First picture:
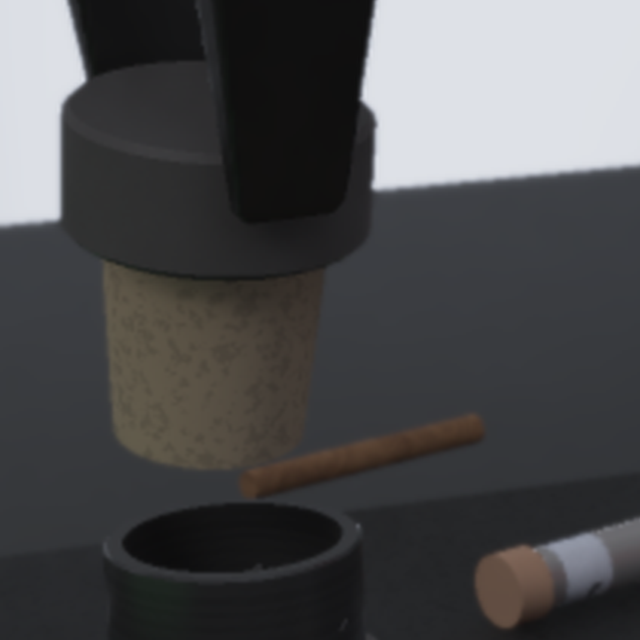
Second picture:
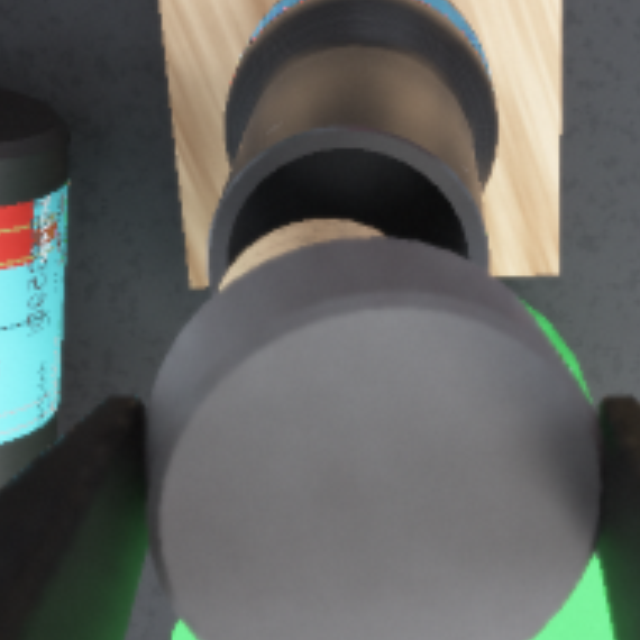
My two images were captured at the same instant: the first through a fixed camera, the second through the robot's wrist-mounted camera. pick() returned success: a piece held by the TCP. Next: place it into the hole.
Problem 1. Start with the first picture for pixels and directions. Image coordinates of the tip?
(208,428)
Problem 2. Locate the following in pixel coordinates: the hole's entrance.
(232,536)
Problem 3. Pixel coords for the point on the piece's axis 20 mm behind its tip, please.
(213,281)
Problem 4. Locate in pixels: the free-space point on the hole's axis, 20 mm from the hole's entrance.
(225,384)
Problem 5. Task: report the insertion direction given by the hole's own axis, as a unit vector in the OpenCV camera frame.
[0.03, 0.97, 0.24]
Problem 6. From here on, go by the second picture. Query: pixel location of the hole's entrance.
(348,266)
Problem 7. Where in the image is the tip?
(323,326)
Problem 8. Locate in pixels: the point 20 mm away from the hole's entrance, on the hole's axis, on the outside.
(341,333)
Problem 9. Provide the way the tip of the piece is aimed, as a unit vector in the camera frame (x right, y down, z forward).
[-0.17, -0.41, 0.90]
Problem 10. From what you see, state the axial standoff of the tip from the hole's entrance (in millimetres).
14.0 mm
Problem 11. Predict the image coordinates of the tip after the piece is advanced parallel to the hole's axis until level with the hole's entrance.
(329,279)
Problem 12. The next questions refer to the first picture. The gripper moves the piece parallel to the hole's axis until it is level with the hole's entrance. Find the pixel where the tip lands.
(214,534)
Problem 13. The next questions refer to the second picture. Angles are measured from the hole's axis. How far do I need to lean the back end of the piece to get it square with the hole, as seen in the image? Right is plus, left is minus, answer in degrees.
-9°
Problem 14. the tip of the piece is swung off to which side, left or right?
left
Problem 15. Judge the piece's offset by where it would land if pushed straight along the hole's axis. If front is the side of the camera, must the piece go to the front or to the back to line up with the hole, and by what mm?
To the front, 1.9 mm.
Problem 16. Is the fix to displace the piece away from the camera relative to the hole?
No
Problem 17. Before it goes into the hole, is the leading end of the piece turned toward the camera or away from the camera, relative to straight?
away
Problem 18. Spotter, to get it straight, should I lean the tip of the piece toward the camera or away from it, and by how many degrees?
Toward the camera, 2°
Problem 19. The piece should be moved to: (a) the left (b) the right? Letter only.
b
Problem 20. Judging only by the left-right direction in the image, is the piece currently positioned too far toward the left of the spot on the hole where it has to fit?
Yes
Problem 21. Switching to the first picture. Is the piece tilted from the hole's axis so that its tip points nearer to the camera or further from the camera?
further
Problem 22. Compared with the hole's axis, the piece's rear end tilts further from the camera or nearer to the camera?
nearer
